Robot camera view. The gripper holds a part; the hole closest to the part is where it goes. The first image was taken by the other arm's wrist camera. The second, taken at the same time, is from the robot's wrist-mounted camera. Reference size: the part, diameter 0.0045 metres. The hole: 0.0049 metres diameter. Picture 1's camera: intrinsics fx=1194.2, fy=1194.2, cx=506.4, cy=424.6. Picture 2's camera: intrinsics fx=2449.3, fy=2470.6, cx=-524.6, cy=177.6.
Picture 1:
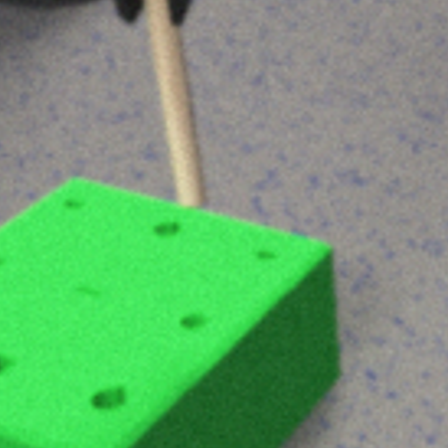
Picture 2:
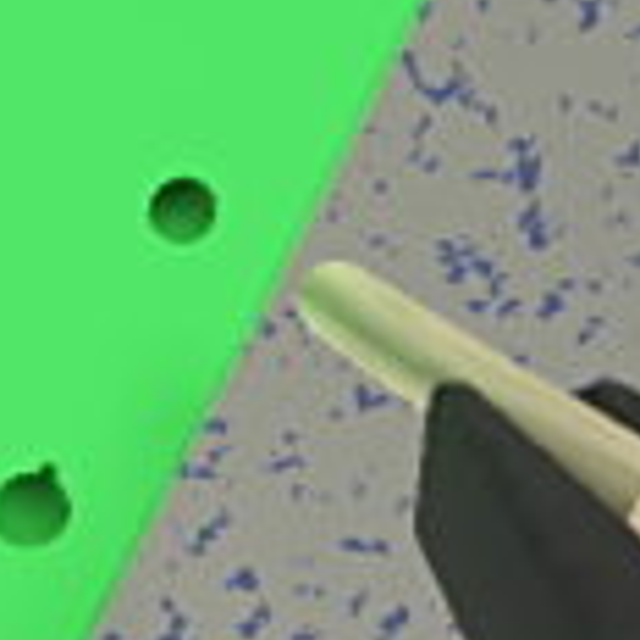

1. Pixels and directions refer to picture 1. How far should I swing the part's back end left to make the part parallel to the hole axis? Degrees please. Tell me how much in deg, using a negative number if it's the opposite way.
-1

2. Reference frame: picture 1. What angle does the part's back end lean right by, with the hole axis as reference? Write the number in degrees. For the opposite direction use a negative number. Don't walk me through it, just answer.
-1

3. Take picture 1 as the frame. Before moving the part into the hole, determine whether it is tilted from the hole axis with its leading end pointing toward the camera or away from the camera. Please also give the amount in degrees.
toward, 6 degrees

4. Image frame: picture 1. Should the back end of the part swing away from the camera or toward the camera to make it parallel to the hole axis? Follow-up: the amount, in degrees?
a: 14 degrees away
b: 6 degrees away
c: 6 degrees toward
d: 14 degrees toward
c

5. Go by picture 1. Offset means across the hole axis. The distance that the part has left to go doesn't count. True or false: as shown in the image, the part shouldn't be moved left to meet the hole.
False
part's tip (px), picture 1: (193, 204)
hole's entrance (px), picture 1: (193, 321)
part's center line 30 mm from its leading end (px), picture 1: (162, 15)
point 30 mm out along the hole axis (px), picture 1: (168, 164)
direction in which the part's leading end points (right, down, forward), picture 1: [0.00, 0.82, 0.57]
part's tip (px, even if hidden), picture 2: (332, 296)
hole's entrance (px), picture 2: (183, 210)
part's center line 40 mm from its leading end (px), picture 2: (604, 478)
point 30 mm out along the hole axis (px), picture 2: (323, 347)
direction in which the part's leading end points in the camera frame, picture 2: [0.05, -0.15, 0.99]
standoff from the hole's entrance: 22.6 mm
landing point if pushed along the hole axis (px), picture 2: (225, 200)
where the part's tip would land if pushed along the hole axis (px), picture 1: (210, 319)

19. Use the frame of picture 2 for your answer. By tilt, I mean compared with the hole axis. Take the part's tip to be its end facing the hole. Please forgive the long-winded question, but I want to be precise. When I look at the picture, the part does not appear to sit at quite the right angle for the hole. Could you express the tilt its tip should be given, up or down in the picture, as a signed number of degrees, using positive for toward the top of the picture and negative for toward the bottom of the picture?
+6°
